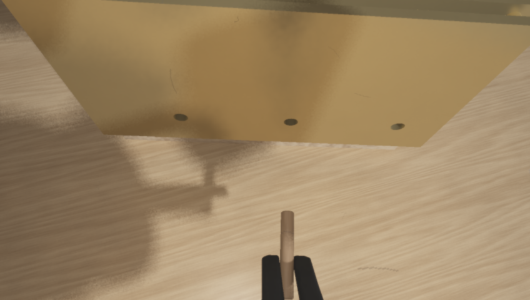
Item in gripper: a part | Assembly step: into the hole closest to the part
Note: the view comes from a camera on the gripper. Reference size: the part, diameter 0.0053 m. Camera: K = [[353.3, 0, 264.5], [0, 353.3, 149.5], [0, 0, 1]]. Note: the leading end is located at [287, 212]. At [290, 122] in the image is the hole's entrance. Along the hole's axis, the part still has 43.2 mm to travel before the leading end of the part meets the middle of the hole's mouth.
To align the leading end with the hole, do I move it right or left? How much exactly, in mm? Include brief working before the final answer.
Leading end at [287, 212], hole at [290, 122]
Gap along the axis ≈ 43.2 mm
Pushed straight in, it lands at [286, 118]
Its miss has a component of 4.7 px left
Scale that way ≈ 2.2 px/mm
Offset = 4.7 / 2.2 = 2.1 mm
So: 2.1 mm right
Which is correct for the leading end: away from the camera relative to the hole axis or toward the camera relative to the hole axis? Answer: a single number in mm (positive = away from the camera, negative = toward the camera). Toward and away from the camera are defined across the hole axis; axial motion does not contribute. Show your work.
Leading end at [287, 212], hole at [290, 122]
Gap along the axis ≈ 43.2 mm
Pushed straight in, it lands at [286, 118]
Its miss has a component of 3.8 px toward the camera
Scale that way ≈ 1.09 px/mm
Offset = 3.8 / 1.09 = 3.5 mm
So: -3.5
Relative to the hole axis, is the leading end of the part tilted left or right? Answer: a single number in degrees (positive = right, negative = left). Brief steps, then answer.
Leading end at [287, 212]
30 mm back along its center line: [286, 292]
If it were straight, that would be at [288, 292]
The difference has a component of 2.2 px left
At about 2.75 px/mm, that's 2.2 / 2.75 = 0.8 mm
Its rear end leans asin(0.8 / 30) = 2° that way, so its leading end points right
So: 2
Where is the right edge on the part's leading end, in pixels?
[294, 212]
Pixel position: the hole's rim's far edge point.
[290, 125]
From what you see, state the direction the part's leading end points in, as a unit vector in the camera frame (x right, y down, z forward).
[0.04, -0.91, 0.42]
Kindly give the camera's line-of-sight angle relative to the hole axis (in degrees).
60
